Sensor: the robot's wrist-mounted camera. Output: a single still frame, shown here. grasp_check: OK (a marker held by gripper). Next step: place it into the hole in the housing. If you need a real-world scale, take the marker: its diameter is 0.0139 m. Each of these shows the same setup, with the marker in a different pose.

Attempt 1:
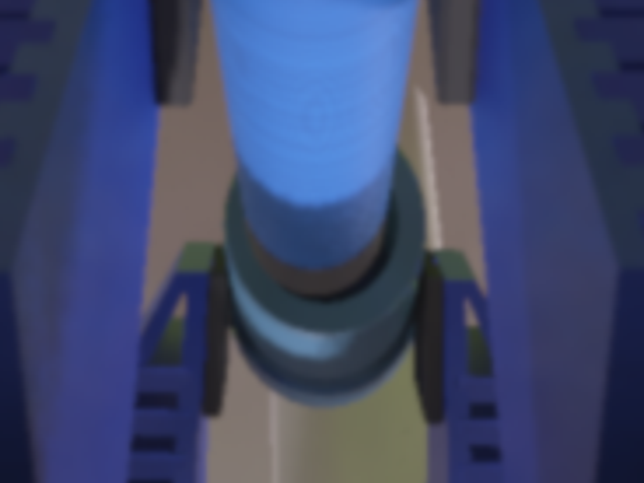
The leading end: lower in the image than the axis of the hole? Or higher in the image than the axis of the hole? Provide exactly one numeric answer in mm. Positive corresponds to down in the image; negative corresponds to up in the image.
1.4
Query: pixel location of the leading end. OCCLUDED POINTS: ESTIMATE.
[315, 218]

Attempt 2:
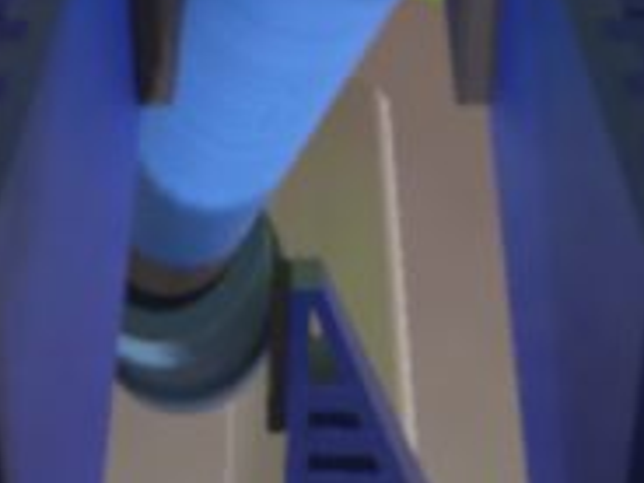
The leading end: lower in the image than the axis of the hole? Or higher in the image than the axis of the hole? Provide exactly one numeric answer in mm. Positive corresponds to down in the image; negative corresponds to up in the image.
1.0
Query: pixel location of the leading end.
[171, 217]

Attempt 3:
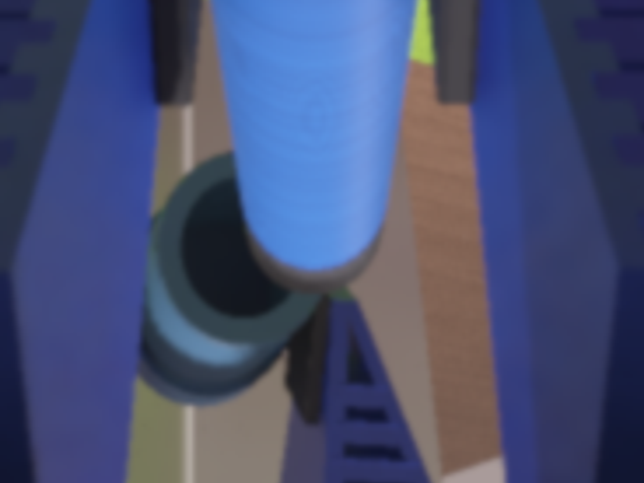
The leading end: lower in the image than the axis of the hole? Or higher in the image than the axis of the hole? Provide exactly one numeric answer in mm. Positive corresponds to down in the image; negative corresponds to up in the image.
4.3
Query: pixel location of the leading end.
[315, 218]

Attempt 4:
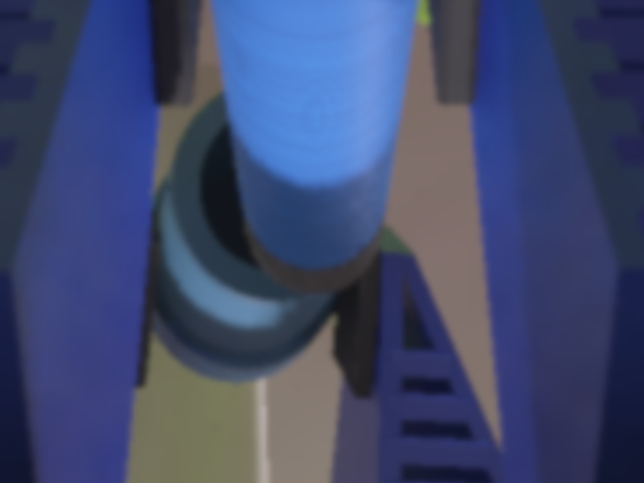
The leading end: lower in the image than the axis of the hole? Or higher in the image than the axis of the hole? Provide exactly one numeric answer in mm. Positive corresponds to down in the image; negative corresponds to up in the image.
3.2
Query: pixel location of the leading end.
[315, 218]

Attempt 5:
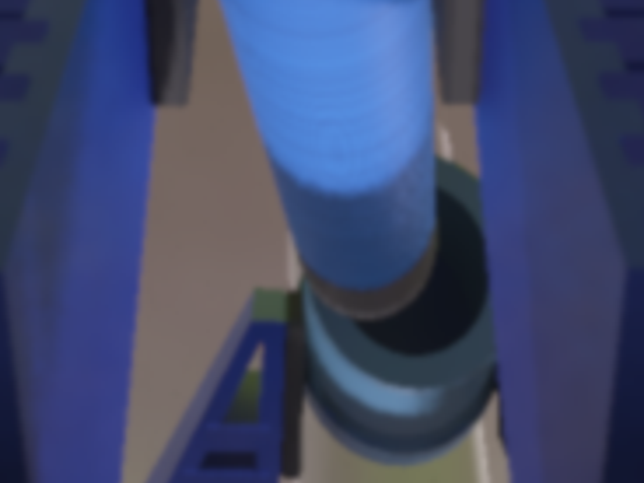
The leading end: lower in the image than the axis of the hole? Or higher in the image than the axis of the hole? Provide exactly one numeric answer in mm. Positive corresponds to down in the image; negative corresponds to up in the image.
-2.1
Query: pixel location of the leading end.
[365, 241]

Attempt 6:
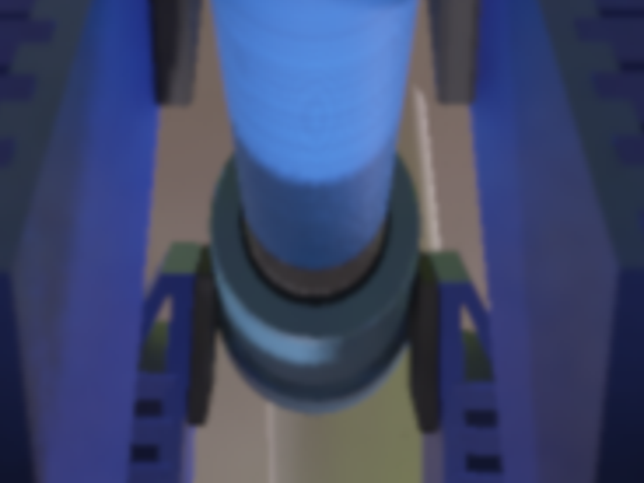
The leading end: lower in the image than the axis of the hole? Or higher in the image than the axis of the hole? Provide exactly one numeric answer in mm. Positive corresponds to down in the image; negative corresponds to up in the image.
0.0
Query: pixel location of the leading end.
[315, 218]

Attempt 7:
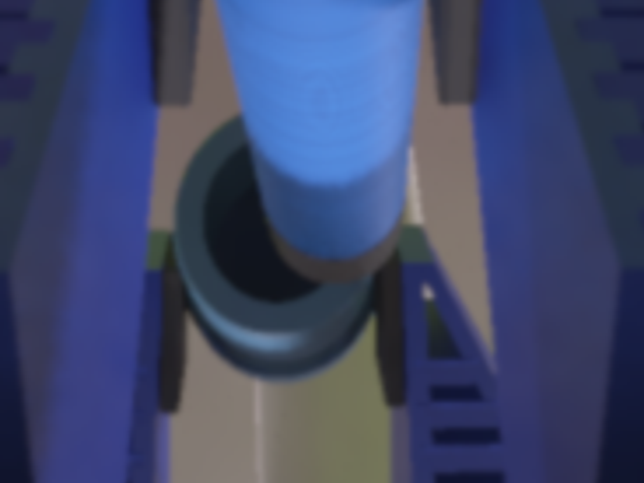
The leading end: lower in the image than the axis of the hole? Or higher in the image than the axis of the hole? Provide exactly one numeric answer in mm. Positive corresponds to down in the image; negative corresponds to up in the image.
-0.3
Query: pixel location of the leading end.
[336, 208]

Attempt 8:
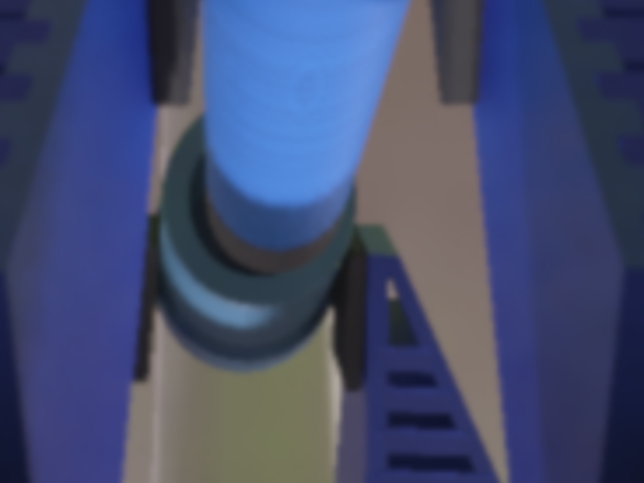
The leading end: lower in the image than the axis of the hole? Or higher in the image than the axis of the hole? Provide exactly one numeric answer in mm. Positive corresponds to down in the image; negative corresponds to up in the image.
2.4
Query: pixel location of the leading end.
[275, 197]
